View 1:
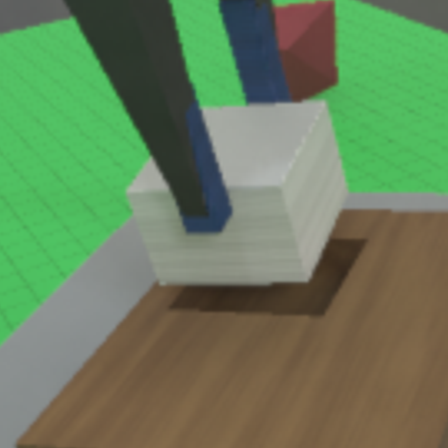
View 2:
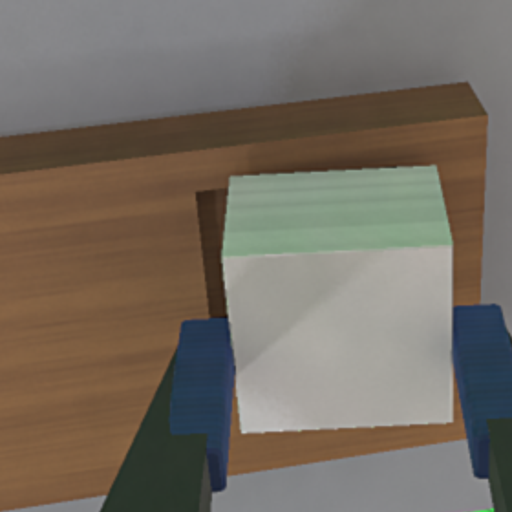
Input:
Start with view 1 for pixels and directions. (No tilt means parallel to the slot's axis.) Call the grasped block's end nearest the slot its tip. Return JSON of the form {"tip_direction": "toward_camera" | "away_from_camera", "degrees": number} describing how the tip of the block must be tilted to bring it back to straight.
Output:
{"tip_direction": "toward_camera", "degrees": 7}

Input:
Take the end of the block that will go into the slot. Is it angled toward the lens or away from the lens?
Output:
Away from the lens

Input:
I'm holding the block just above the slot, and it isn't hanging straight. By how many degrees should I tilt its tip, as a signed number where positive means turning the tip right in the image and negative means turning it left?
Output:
-6°

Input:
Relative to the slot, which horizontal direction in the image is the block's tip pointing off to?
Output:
Right

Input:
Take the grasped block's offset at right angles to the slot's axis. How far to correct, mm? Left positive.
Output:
-2 mm

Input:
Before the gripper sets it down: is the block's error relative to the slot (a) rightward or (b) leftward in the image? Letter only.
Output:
b

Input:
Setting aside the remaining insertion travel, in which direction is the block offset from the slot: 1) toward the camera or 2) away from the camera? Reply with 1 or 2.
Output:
2

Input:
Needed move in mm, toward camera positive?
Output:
6 mm
